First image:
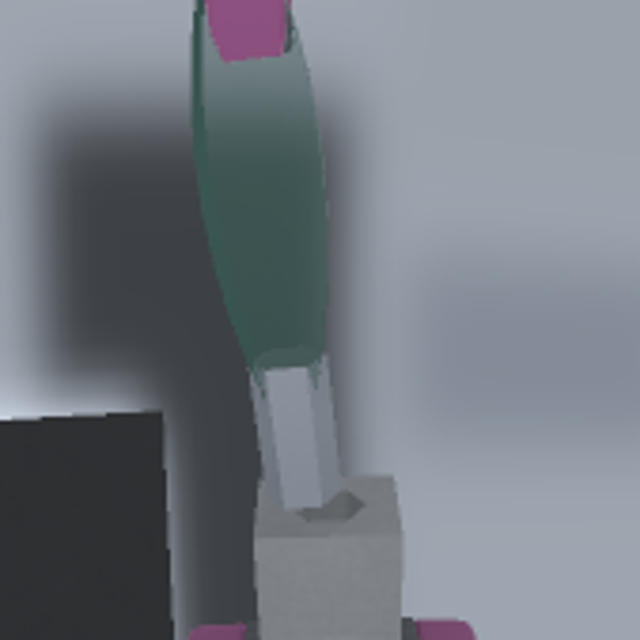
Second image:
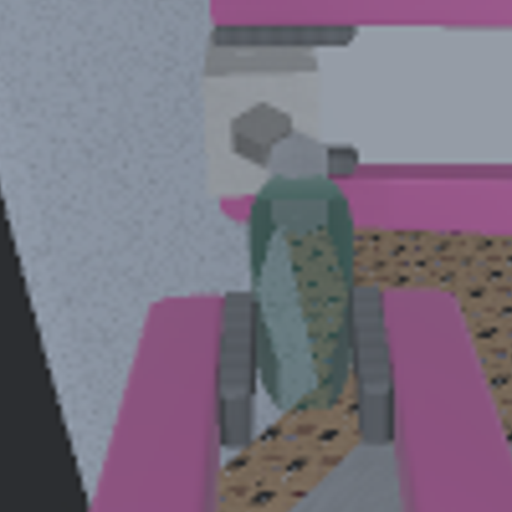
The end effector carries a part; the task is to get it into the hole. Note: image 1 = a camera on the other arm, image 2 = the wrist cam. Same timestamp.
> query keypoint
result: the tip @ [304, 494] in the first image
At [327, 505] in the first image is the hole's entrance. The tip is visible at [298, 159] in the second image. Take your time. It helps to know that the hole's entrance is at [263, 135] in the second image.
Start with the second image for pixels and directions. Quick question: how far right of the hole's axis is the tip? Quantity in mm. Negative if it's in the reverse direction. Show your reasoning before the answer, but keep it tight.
Tip at [298, 159], hole at [263, 135]
Gap along the axis ≈ 2.6 mm
Pushed straight in, it lands at [297, 152]
Its miss has a component of 34.3 px right
Scale that way ≈ 10.58 px/mm
Offset = 34.3 / 10.58 = 3.2 mm
=> 3.2
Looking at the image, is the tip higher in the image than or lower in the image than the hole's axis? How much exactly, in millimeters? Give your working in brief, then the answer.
Tip at [298, 159], hole at [263, 135]
Gap along the axis ≈ 2.6 mm
Pushed straight in, it lands at [297, 152]
Its miss has a component of 17.5 px down in the image
Scale that way ≈ 10.21 px/mm
Offset = 17.5 / 10.21 = 1.7 mm
=> Lower, 1.7 mm
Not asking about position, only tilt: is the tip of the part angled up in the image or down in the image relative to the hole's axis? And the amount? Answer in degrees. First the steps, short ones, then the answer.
Tip at [298, 159]
30 mm back along its center line: [302, 300]
If it were straight, that would be at [311, 269]
The difference has a component of 31.4 px down in the image
At about 12.83 px/mm, that's 31.4 / 12.83 = 2.4 mm
Its rear end leans asin(2.4 / 30) = 5° that way, so its tip points up in the image
=> Up, 5°
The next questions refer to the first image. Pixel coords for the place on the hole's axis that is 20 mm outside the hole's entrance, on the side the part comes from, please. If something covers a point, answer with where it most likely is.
[321, 270]
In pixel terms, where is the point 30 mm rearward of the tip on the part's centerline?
[256, 112]
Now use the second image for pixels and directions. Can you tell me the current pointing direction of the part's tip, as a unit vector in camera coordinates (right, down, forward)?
[-0.02, -0.44, 0.90]
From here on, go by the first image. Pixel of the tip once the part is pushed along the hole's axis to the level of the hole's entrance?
[305, 523]
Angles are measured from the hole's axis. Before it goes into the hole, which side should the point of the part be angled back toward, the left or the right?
It should be angled back toward the left.
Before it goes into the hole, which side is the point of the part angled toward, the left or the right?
It's angled toward the right.
